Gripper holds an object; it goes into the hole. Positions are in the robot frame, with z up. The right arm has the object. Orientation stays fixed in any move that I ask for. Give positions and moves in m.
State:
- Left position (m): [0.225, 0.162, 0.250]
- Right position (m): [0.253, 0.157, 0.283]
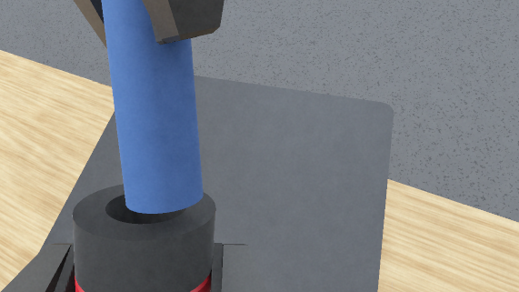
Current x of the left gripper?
0.225 m
